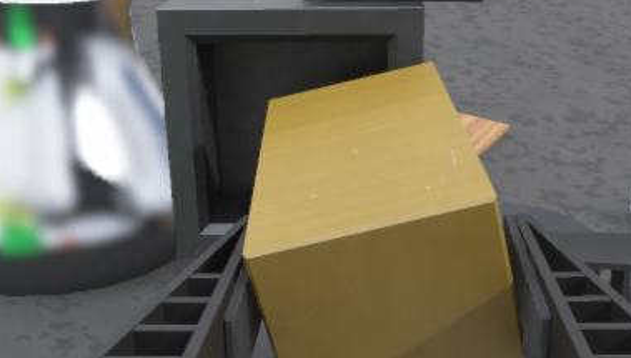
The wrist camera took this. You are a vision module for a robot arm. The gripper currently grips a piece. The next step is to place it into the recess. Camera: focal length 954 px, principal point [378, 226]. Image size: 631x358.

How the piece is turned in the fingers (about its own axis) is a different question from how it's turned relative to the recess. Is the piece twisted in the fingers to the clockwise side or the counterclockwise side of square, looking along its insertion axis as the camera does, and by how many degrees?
the counterclockwise side, 12 degrees
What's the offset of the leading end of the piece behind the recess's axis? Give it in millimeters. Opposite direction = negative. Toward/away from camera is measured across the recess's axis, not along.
0.2
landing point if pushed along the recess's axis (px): [369, 154]
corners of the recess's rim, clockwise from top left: [194, 44], [388, 43], [388, 225], [207, 226]
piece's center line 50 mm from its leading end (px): [383, 251]
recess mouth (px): [294, 138]
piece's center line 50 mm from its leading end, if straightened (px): [364, 238]
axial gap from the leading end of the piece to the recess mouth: 2.1 mm
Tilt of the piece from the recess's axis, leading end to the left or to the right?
left
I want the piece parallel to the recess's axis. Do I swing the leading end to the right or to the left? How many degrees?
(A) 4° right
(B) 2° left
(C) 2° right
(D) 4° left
A
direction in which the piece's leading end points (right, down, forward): [-0.06, -0.39, 0.92]
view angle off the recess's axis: 16°
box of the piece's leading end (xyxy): [272, 63, 460, 244]
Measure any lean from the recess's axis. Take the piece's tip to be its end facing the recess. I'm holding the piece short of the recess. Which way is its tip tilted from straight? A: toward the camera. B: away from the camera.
A
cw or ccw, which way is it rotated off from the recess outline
ccw
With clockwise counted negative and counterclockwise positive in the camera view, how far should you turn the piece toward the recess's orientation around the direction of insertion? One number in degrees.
-13°
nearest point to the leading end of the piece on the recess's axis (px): [293, 140]
